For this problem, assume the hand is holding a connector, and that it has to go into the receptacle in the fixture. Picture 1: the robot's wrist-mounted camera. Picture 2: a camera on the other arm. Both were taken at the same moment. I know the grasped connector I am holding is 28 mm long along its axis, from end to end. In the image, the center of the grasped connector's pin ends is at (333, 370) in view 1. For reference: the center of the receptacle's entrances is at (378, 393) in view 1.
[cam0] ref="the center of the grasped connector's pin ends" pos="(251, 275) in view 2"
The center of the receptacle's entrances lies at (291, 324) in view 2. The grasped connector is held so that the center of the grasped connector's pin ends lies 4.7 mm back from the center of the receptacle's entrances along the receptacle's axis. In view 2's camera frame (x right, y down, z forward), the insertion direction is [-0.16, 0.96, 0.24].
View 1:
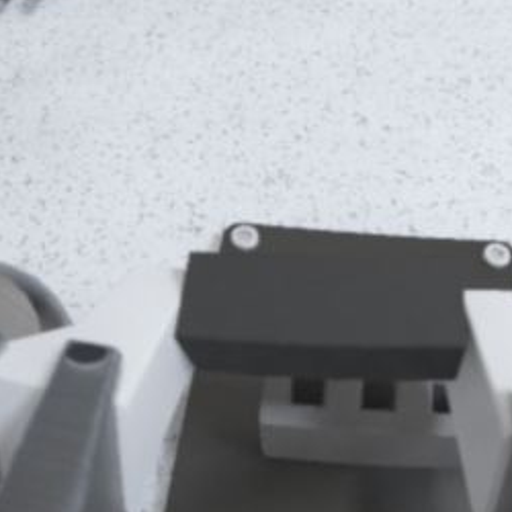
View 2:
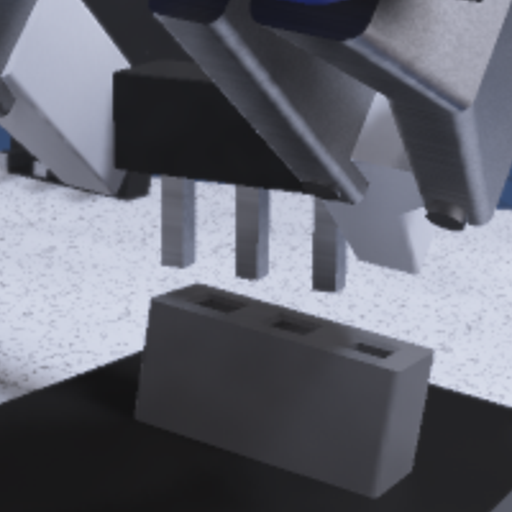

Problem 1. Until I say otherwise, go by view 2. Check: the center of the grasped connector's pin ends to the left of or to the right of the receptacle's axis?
left

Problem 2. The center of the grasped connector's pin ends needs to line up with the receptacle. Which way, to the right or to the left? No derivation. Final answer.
right

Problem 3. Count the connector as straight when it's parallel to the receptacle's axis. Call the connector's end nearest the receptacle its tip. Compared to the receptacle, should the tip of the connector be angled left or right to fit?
Left.

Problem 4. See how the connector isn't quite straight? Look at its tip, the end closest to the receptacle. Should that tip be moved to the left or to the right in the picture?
Left

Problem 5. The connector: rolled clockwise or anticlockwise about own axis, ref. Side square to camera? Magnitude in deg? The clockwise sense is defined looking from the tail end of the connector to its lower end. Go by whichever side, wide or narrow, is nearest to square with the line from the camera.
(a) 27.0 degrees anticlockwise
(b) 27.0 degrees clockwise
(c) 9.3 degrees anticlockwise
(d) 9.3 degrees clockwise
b

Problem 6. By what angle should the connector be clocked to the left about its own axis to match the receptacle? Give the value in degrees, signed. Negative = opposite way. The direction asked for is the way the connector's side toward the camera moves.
+0.5

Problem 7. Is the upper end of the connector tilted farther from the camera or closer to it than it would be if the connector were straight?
closer

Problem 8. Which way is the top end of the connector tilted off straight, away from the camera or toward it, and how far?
Toward the camera, 3.6 degrees

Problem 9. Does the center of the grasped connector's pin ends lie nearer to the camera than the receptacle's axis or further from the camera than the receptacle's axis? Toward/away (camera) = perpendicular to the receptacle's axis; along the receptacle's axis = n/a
further

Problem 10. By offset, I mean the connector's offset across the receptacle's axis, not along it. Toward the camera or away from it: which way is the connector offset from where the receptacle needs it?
Away
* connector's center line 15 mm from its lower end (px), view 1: (327, 337)
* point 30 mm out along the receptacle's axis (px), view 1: (402, 305)
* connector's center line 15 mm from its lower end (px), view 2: (252, 173)
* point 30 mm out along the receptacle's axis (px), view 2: (326, 112)
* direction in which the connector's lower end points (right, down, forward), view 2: [-0.02, 0.95, 0.30]
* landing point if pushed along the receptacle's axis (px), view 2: (246, 307)
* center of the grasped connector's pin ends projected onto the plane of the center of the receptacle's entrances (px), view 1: (331, 381)
